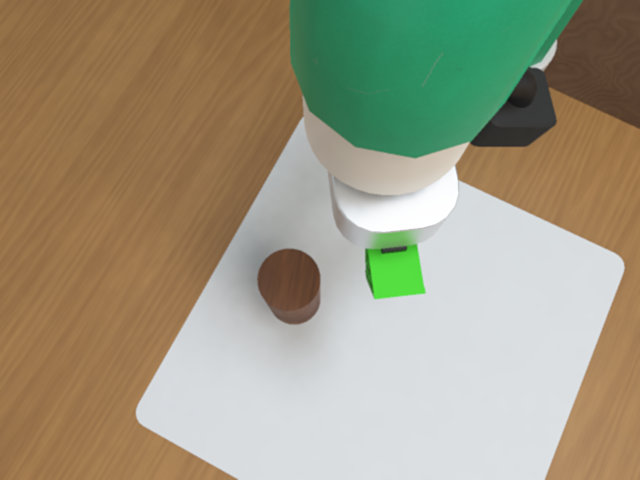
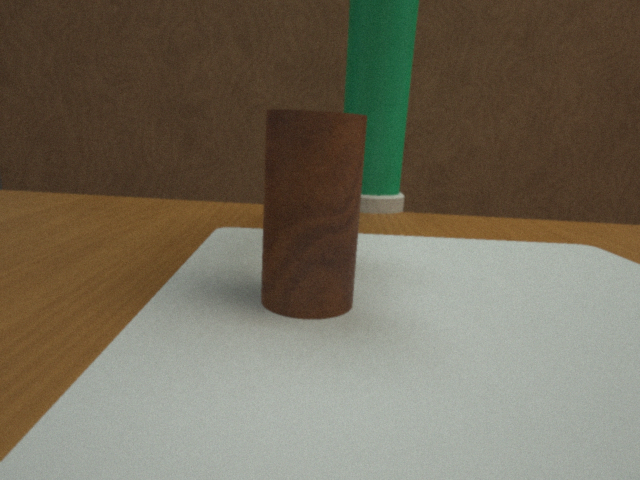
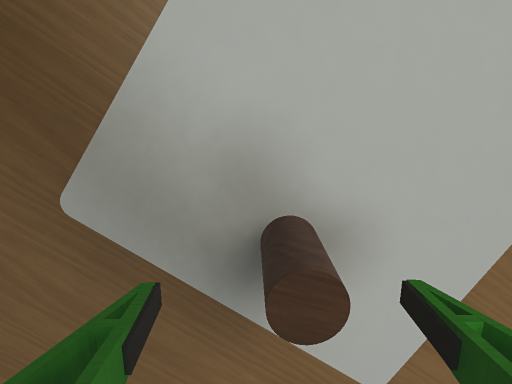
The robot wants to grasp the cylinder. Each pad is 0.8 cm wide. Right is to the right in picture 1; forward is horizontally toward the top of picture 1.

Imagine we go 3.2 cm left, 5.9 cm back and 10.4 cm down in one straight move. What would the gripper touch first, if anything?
The cylinder
